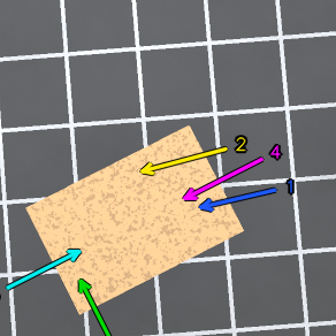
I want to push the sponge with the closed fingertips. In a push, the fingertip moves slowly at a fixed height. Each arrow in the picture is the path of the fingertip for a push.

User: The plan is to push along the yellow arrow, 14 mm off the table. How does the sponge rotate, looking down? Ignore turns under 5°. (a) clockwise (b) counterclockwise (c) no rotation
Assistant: b
